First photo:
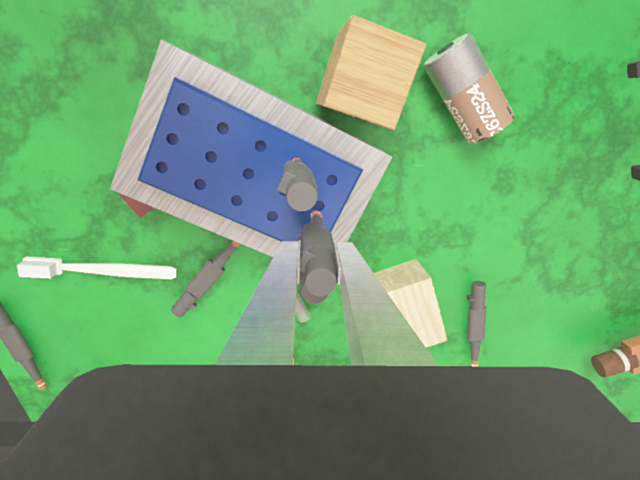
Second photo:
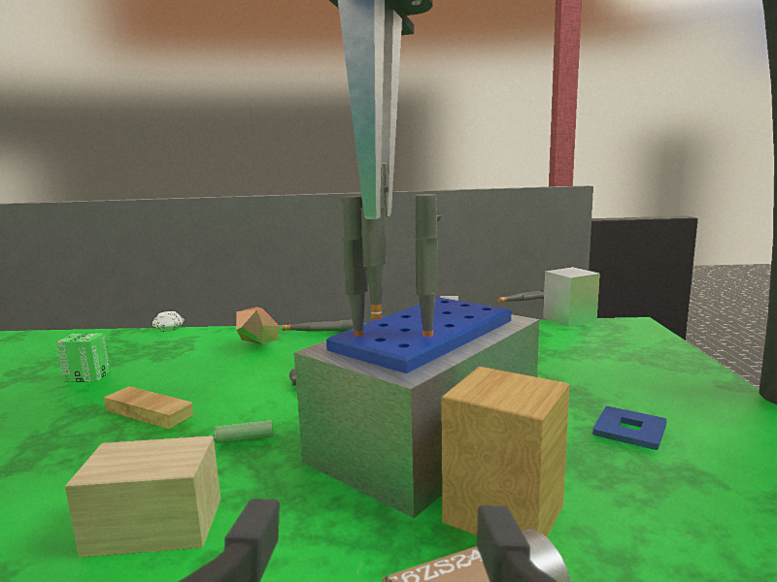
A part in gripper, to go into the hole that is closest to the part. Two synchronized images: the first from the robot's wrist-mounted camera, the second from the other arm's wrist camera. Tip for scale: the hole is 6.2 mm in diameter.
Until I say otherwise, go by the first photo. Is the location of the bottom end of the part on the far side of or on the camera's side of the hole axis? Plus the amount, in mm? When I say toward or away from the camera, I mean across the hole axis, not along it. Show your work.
The first photo: tip at (316, 215), hole at (318, 206)
The second photo: tip at (376, 318), hole at (380, 339)
Let g be the gap along the axis, d the offset away from the first photo's camera, and s the offset to the right in the first photo
s ≈ -2.8 mm
In the first photo it looks 4.5 mm out along the axis: 0.26 g + 0.96 d + 0.02 s = 4.5
In the second photo it looks 11.5 mm out along the axis: 0.95 g + 0.01 d - 0.32 s = 11.5
Solving: g = 11.1 mm, d = 1.7 mm
Final answer: far side, 1.7 mm

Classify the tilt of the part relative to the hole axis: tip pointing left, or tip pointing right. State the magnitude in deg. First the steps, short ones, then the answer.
Tip at (316, 215)
50 mm back along its center line: (318, 250)
If it were straight, that would be at (324, 249)
The difference has a component of 5.7 px left
At about 2.4 px/mm, that's 5.7 / 2.4 = 2.4 mm
Its tail end leans asin(2.4 / 50) = 3° that way, so its tip points right
Final answer: right, 3°
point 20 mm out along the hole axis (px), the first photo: (321, 216)
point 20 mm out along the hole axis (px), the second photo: (379, 304)
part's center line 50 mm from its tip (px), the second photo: (373, 225)
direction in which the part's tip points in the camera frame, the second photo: [0.03, 0.98, 0.19]
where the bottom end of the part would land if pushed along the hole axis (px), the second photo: (377, 338)
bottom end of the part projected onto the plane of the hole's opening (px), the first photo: (314, 210)
